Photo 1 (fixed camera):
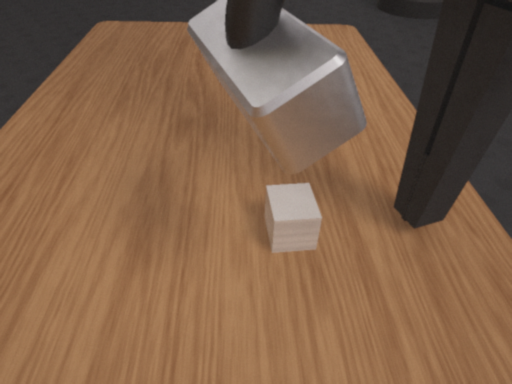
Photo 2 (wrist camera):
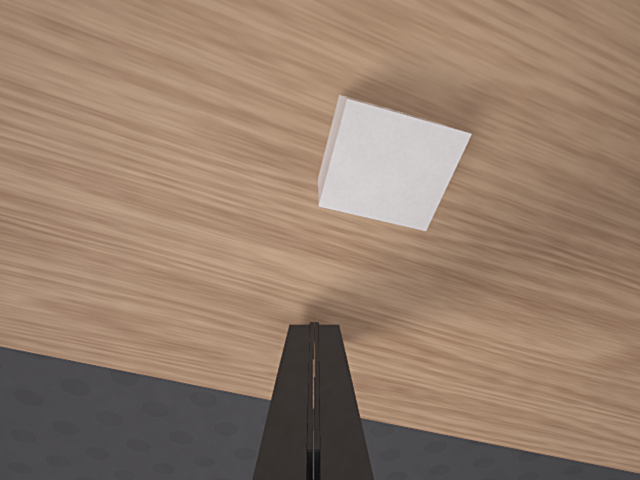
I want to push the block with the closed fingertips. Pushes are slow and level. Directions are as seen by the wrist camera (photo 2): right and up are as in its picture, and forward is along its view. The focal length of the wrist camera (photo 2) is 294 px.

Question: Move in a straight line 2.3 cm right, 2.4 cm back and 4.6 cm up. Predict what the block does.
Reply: It slides, and turns counterclockwise by about 15° (seen from above).

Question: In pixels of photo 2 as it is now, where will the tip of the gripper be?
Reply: (405, 189)

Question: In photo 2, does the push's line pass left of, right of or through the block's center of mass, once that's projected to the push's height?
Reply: Right of it
